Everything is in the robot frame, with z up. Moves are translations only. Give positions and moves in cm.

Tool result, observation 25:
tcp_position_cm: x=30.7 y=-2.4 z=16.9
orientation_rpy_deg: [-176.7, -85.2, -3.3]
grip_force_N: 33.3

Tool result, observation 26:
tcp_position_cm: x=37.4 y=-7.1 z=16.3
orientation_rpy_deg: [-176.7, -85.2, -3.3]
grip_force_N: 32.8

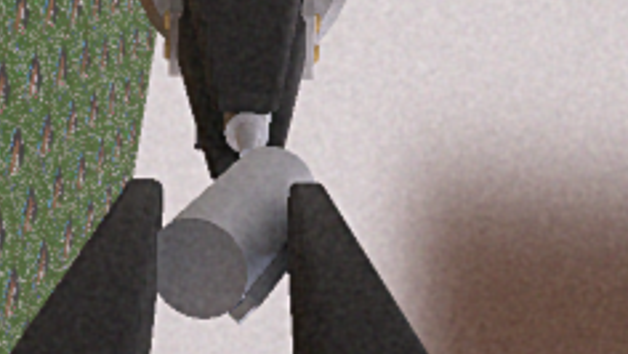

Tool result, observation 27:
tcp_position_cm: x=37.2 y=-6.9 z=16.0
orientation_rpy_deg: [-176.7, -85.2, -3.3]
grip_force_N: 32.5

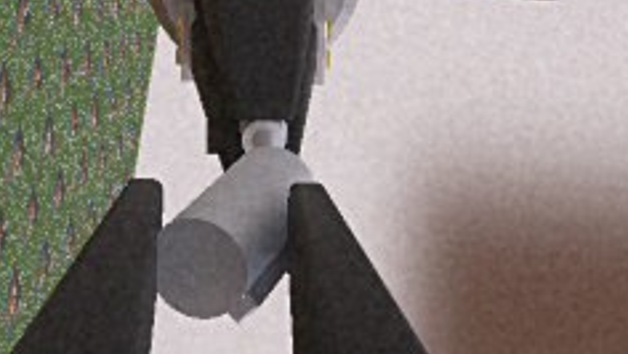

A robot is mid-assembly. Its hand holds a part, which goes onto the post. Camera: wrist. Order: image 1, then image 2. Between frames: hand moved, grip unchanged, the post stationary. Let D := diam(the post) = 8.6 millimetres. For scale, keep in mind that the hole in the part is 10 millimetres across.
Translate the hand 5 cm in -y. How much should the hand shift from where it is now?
x=0.0 y=-5.0 z=0.0

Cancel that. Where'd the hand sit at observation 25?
x=30.7 y=-2.4 z=16.9

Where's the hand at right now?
x=37.2 y=-6.9 z=16.0
